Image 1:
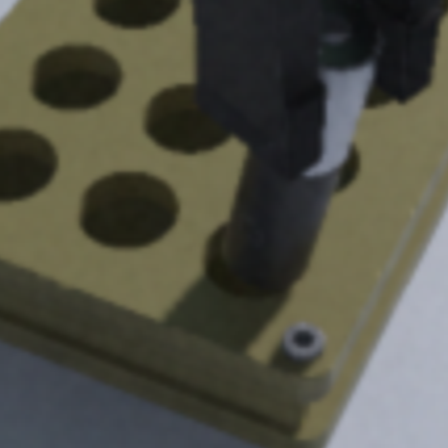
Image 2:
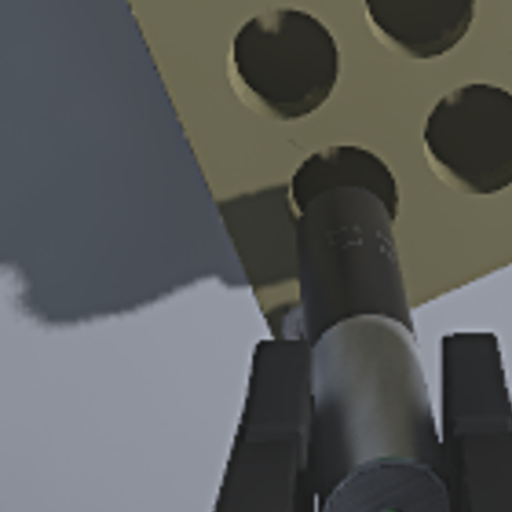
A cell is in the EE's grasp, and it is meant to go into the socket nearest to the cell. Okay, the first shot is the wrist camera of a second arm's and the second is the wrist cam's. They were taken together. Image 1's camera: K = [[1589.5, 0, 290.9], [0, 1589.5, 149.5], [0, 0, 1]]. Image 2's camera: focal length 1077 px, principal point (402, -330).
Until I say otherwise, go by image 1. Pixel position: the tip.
(265, 253)

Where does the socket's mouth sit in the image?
(253, 256)

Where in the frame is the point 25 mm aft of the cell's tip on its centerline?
(296, 151)

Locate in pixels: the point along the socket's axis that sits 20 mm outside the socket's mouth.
(255, 175)

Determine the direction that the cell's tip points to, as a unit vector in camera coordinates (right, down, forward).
[-0.19, 0.65, 0.74]

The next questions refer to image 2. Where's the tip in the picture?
(343, 229)

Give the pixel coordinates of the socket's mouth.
(342, 201)

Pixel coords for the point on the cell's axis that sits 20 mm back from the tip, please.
(356, 322)

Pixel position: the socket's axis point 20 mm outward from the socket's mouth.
(339, 271)

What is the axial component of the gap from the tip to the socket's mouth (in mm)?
3.3

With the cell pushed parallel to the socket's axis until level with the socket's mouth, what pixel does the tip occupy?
(343, 219)

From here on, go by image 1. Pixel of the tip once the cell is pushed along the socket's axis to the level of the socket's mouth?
(265, 266)

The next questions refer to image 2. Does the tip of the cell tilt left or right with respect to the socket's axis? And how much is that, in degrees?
7 deg left

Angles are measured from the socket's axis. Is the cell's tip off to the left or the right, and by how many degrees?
The left, 7°

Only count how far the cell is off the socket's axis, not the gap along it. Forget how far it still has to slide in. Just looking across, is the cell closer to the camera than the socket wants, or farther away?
farther away

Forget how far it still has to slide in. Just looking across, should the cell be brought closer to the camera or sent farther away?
closer

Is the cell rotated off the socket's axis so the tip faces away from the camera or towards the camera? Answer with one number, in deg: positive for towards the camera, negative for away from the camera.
6

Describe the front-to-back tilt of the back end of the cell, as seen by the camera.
Leaning away from the camera
